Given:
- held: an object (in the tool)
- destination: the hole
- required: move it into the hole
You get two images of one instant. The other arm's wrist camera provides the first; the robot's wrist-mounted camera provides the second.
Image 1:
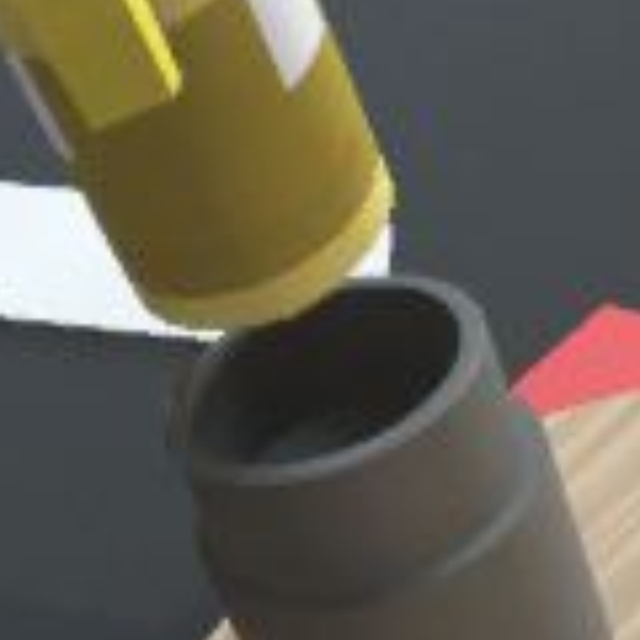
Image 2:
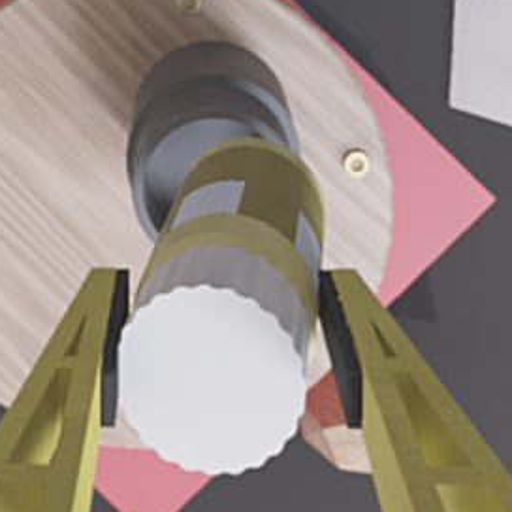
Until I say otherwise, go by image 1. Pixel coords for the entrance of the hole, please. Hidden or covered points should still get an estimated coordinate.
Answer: (318, 372)
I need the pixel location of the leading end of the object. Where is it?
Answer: (264, 246)
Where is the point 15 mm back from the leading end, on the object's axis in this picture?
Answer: (209, 129)
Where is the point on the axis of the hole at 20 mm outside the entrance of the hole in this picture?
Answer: (249, 200)
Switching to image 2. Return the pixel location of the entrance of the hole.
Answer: (214, 189)
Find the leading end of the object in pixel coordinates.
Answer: (253, 204)
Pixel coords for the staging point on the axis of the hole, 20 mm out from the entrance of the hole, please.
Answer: (217, 236)
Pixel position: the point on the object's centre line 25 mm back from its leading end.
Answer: (236, 269)
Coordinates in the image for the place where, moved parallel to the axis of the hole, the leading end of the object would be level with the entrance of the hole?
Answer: (249, 180)
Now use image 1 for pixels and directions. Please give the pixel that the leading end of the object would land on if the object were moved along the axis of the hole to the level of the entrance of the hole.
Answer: (302, 338)
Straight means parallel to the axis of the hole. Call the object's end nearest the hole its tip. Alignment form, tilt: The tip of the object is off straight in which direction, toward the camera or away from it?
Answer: The tip is off straight by 9° away from the camera.
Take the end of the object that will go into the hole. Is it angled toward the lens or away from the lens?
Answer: Away from the lens
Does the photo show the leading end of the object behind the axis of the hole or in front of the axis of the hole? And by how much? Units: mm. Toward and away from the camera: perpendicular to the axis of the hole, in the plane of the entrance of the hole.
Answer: 7 mm behind
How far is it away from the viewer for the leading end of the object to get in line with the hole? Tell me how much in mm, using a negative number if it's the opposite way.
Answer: -7
